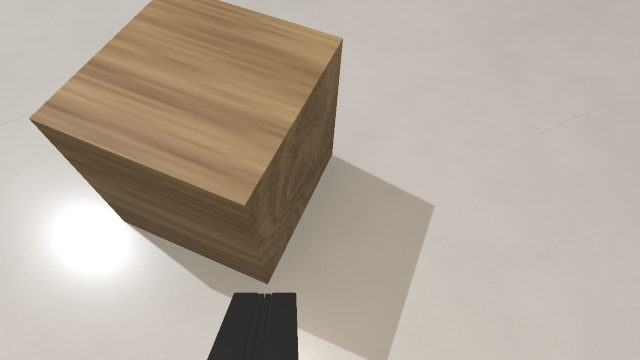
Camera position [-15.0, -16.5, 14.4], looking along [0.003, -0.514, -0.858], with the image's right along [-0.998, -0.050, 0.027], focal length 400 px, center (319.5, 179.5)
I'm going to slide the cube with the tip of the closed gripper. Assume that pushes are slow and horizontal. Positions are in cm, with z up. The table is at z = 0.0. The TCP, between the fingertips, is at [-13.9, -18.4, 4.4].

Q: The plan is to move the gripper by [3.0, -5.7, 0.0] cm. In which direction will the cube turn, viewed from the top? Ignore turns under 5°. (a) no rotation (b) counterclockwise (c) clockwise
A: a

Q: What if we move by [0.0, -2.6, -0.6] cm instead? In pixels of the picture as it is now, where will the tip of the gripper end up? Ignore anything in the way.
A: [278, 236]

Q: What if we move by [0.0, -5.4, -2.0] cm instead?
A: [289, 175]

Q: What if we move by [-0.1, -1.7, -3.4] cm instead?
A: [282, 294]

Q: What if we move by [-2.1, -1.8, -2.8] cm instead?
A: [347, 289]
